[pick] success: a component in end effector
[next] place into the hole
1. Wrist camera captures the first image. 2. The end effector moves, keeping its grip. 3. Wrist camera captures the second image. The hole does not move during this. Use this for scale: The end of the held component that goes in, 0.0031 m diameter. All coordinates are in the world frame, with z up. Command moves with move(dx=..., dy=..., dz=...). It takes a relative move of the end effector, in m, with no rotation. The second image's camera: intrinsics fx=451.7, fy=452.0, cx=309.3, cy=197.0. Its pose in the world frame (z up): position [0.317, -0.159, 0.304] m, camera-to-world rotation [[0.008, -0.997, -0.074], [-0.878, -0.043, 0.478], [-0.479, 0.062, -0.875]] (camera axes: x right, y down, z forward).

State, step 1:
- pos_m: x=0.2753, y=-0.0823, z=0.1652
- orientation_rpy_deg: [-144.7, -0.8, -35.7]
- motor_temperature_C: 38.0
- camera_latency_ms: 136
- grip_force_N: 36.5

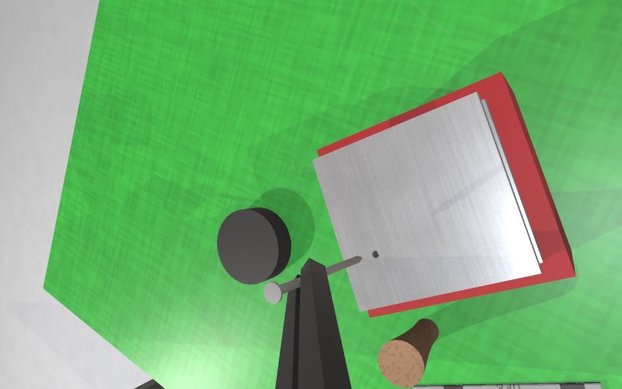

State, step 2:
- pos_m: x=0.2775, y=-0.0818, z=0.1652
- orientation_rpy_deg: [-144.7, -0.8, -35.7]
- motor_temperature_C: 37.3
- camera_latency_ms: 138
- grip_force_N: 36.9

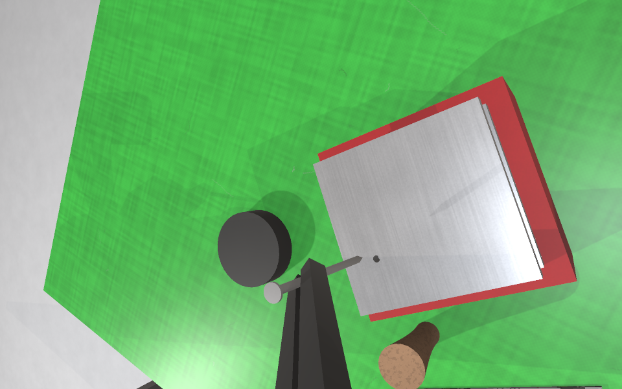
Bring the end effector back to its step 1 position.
move(dx=-0.0022, dy=-0.0005, dz=0.0000)
